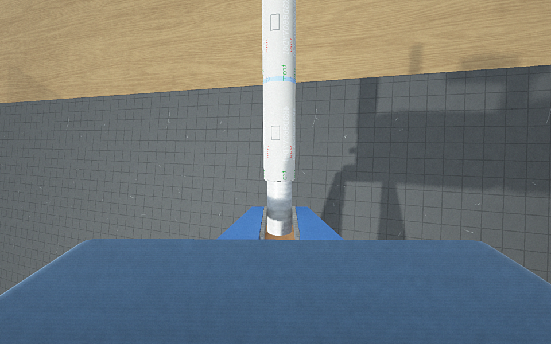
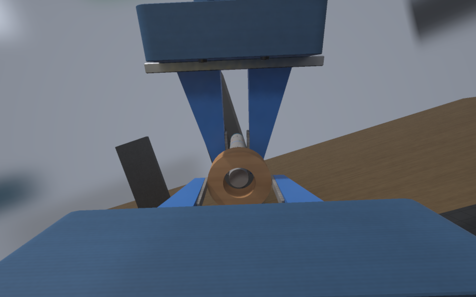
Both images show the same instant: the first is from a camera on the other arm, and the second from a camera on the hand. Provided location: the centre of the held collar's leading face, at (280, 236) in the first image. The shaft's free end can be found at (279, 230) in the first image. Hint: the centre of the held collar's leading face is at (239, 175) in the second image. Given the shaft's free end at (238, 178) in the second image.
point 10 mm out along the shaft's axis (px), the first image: (279, 246)
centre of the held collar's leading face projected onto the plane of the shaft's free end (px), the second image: (239, 173)
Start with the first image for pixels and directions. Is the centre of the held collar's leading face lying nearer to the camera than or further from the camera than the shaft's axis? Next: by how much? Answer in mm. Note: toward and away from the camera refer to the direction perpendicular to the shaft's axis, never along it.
3.5 mm nearer
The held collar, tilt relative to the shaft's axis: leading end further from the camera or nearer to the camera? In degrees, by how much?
0.1° further
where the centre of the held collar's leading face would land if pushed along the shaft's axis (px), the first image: (280, 233)
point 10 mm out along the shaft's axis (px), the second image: (238, 184)
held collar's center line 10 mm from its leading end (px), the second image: (239, 180)
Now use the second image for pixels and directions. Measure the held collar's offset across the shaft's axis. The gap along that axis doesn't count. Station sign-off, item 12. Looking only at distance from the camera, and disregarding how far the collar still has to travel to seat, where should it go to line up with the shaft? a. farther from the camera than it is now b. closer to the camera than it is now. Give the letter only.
a
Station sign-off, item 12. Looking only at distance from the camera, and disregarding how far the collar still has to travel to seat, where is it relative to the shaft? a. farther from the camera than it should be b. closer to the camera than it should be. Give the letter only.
b
